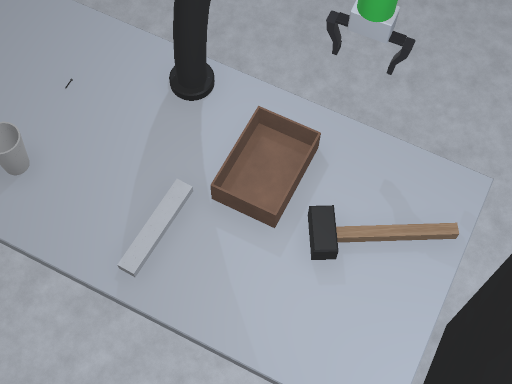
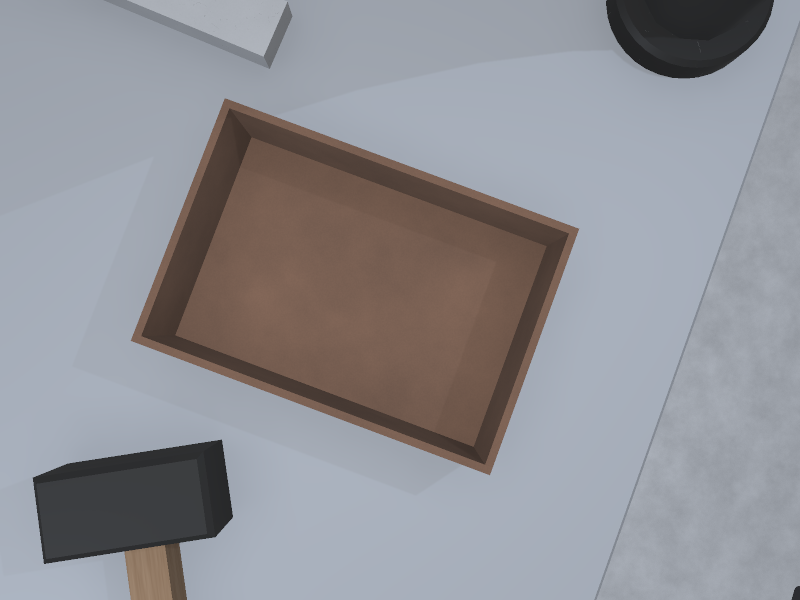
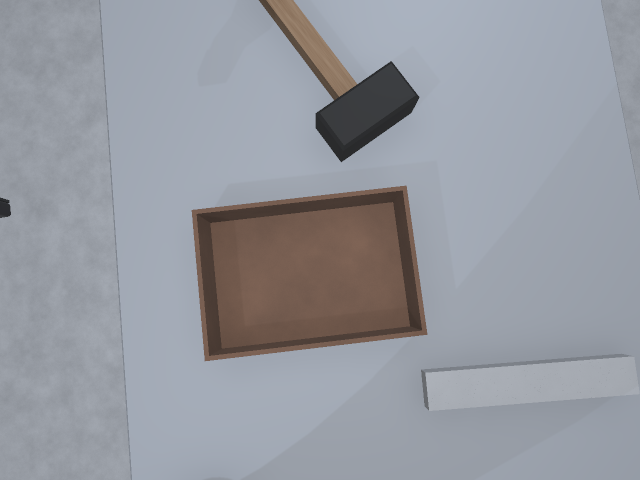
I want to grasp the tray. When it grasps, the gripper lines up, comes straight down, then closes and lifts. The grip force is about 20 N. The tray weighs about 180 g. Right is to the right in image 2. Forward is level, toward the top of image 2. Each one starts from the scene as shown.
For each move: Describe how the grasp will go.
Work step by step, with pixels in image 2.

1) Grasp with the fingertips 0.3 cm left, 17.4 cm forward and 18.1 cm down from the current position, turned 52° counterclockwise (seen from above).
Open fingertips: (535, 170) and (628, 305)
Their height above the table: 2.5 cm
Way in: clear.
The fingers overlap it by 2.8 cm from their tips.
They only catch its edge, so the first finger pushes it aside.
Answer: A finger catches its edge, and pushes it aside.

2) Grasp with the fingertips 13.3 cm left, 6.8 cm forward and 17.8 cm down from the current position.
Open fingertips: (316, 516) and (368, 356)
Their height above the table: 2.8 cm
Way in: clear.
The fingers overlap it by 2.8 cm from their tips.
Width at the pads: 0.4 cm
Once gripped, the pads press on it head-on.
Weight: about 180 g
Center of mass: (359, 288), 6.6 cm horizontally from the middle of where it's gripped
The pads can hold that.
Answer: It's held firmly, and lifts cleanly.
